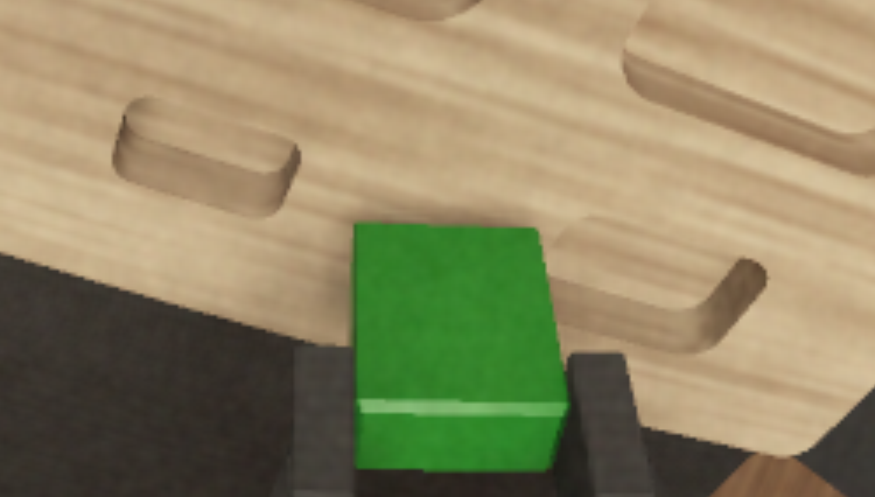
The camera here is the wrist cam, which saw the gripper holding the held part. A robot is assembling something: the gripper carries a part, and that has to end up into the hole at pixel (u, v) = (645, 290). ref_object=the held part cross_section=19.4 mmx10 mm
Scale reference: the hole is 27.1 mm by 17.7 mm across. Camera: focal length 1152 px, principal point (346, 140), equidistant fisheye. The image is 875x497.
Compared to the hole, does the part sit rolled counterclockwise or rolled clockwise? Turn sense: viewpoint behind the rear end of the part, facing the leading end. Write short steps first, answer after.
Across its leading end, its midline runs from (357, 252) to (526, 257)
Matched to the hole, that would run from (362, 234) to (518, 275)
So it's rolled about 17° counterclockwise
Answer: counterclockwise
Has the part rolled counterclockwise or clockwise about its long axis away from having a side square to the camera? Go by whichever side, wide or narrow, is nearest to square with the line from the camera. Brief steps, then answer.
Across its leading end, its midline runs from (357, 252) to (526, 257)
Square to the camera, that would run from (357, 262) to (527, 247)
So it's rolled about 10° clockwise
Answer: clockwise
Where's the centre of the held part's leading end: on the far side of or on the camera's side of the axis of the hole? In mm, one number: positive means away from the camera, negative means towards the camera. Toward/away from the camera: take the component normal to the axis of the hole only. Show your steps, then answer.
Leading end at (442, 255), hole at (645, 290)
Gap along the axis ≈ 3.9 mm
Pushed straight in, it lands at (441, 230)
Its miss has a component of 83.2 px towards the camera
Scale that way ≈ 6.23 px/mm
Offset = 83.2 / 6.23 = 13.4 mm
Answer: -13.4
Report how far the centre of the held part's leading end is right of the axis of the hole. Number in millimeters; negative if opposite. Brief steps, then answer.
Leading end at (442, 255), hole at (645, 290)
Gap along the axis ≈ 3.9 mm
Pushed straight in, it lands at (441, 230)
Its miss has a component of 196.6 px left
Scale that way ≈ 8.92 px/mm
Offset = 196.6 / 8.92 = 22.0 mm
Answer: -22.0
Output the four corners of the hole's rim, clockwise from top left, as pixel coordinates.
(578, 206), (781, 269), (702, 362), (508, 310)
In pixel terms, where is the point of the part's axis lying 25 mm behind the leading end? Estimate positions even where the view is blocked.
(458, 442)
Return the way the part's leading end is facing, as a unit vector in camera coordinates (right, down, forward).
[0.00, -0.61, 0.79]
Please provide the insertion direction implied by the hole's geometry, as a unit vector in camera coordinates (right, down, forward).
[0.05, -0.63, 0.77]
